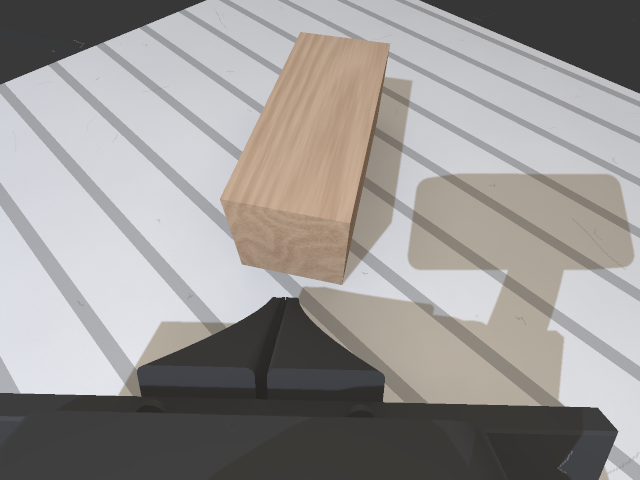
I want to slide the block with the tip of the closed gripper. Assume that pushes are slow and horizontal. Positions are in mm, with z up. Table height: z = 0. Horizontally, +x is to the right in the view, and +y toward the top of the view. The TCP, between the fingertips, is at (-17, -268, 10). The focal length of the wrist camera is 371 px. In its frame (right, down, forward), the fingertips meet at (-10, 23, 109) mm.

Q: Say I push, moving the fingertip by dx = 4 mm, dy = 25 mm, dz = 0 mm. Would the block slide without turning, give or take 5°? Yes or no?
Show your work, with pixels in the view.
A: The push goes from (285, 318) to (300, 246).
In the view, it goes mostly up.
The center of mass is at (319, 148). Projected to the push's height, it's at (319, 164).
The push's line passes through the center of mass.
Pushing up, through the center of mass, slides it with almost no turn.
Answer: Yes
